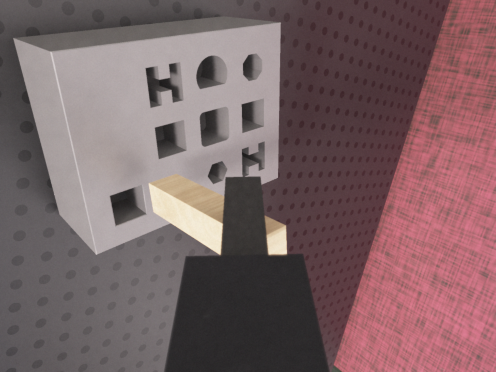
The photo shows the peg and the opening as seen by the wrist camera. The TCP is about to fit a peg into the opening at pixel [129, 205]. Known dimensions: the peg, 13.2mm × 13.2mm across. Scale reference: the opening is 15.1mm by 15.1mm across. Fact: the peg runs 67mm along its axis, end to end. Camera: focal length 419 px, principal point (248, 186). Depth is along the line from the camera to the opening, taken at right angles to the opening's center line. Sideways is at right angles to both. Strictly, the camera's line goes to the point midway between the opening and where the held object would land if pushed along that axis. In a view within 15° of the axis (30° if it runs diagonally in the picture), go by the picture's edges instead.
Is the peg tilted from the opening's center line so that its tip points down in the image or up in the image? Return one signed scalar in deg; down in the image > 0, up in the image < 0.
2.6
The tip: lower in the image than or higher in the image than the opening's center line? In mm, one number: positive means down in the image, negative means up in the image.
-13
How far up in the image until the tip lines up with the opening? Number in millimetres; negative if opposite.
-13
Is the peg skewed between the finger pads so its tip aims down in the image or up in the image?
Down
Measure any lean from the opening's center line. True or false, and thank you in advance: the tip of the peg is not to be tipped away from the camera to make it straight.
True
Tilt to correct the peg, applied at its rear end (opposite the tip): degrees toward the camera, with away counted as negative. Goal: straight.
-3.7°
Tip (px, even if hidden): (164, 192)
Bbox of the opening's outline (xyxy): [110, 185, 146, 226]
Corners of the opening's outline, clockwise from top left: (110, 196), (142, 185), (146, 214), (116, 226)
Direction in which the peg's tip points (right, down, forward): [-0.65, -0.27, 0.71]
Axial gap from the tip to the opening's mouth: 14 mm
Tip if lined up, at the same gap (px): (145, 218)
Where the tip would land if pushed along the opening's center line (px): (147, 181)
